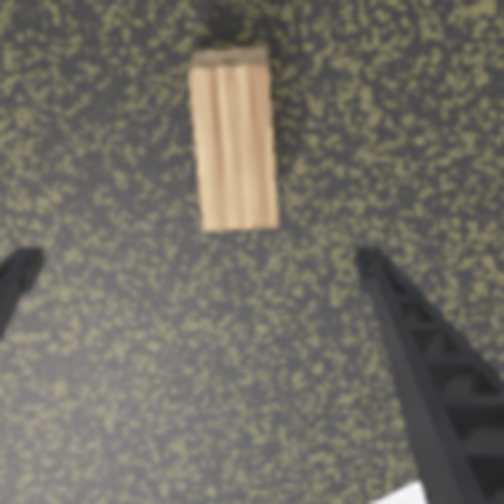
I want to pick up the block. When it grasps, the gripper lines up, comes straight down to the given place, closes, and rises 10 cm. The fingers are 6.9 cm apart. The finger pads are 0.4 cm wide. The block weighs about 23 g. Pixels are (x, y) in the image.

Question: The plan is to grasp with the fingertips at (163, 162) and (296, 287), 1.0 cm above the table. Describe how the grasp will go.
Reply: A finger catches its edge, and pushes it aside.
